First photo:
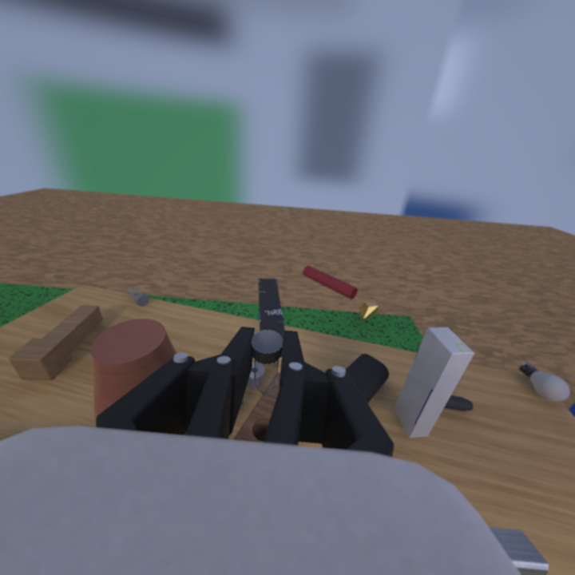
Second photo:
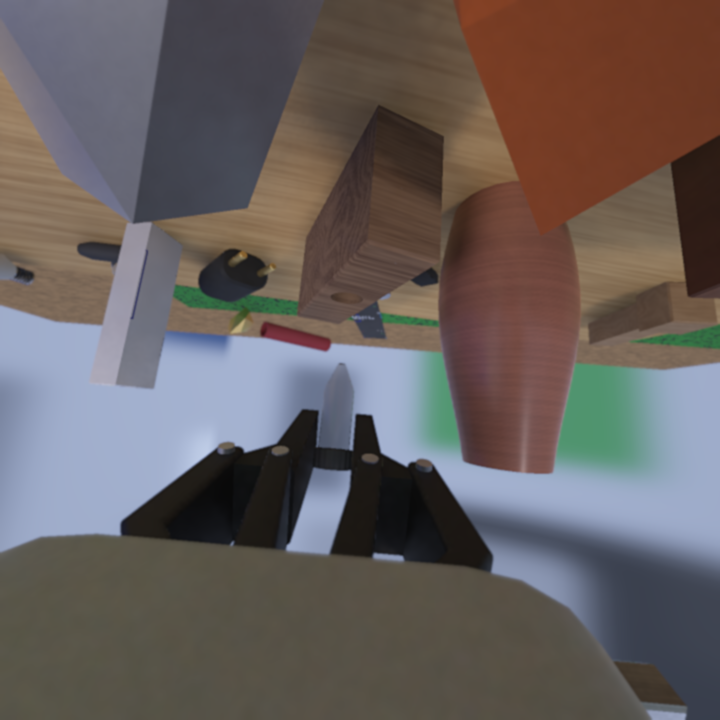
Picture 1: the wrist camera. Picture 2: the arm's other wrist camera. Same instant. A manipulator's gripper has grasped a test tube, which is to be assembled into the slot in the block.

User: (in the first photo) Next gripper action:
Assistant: Swing the test tube's tail end 3.6° away from the viewer, pivoting on its tip. Move the test tube 3.3 mm toward the viewer. Then guide it straight in.

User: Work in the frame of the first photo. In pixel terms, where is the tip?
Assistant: (265, 393)

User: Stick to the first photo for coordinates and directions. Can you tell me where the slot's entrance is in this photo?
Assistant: (263, 429)

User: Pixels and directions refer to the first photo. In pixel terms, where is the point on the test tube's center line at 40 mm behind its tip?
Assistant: (267, 344)

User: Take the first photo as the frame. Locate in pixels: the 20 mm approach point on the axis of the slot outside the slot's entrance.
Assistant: (264, 408)

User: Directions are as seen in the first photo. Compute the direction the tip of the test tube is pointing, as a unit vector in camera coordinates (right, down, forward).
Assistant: [-0.07, 0.85, 0.53]

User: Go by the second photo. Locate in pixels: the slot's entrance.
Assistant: (346, 298)

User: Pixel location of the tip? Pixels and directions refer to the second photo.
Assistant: (342, 363)

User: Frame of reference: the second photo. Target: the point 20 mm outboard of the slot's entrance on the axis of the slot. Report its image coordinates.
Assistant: (342, 343)

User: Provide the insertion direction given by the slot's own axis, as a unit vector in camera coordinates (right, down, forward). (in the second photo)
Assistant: [0.08, -0.98, 0.19]

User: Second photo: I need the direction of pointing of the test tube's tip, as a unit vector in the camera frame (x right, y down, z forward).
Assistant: [0.08, -0.96, 0.26]

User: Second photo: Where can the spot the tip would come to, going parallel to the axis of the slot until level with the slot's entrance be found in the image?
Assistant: (347, 301)

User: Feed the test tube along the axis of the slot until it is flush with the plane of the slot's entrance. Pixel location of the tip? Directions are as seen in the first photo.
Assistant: (263, 423)

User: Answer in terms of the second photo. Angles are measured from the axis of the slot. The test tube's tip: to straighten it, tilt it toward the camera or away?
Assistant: Toward, by 3.6°.

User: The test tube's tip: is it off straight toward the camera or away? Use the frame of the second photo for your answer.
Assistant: Away, by 3.6°.
